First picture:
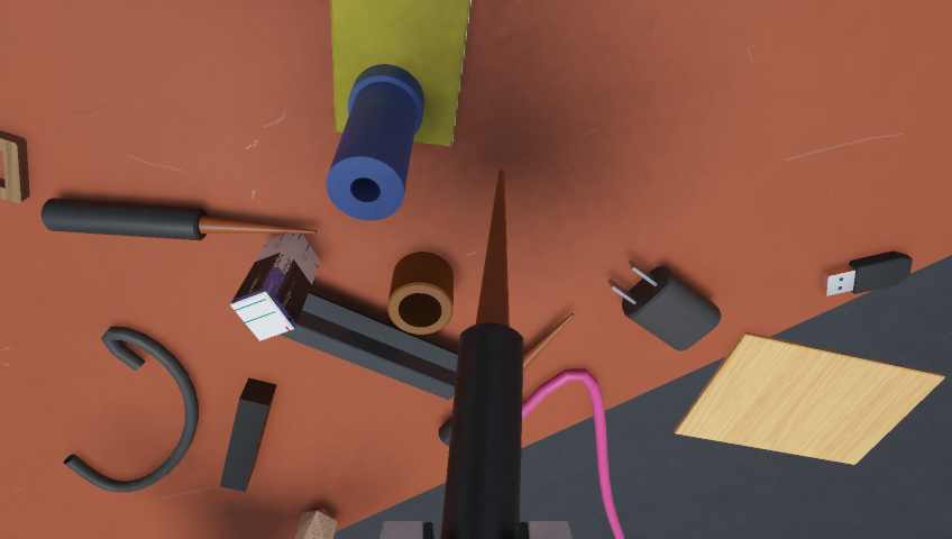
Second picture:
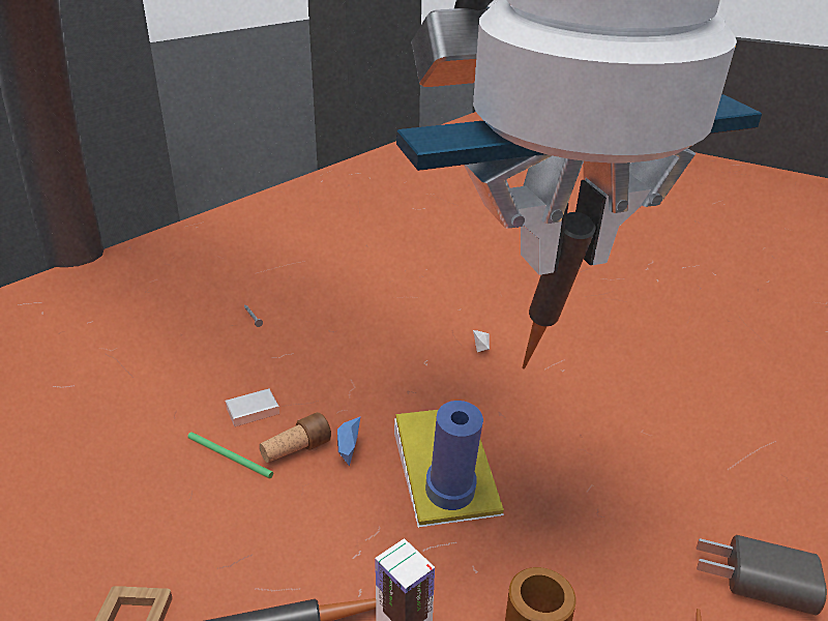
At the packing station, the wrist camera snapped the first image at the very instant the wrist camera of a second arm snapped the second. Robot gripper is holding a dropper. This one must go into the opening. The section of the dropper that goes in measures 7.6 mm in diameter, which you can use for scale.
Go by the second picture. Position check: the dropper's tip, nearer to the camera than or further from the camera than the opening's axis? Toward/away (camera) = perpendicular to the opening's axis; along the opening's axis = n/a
Further
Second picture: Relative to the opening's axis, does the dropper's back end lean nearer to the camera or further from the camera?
Nearer
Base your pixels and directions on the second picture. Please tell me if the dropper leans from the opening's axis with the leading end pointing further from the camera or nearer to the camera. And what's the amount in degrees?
Further, 14 degrees
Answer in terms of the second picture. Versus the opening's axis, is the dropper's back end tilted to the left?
No
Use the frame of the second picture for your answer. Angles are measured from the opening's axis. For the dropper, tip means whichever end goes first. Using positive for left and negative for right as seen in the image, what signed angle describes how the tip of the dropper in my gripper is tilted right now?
4°
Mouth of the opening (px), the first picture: [365, 190]
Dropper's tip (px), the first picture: [501, 171]
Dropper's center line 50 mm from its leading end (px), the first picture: [490, 351]
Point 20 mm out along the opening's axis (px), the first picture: [353, 234]
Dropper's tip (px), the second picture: [523, 367]
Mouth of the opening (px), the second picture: [459, 417]
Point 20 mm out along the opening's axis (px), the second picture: [463, 389]
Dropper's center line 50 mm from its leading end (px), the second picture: [545, 310]
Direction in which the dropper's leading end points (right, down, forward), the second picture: [-0.06, 0.57, 0.82]
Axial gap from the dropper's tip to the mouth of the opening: 10.4 mm
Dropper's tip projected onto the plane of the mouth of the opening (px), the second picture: [520, 382]
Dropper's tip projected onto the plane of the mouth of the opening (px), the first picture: [500, 150]
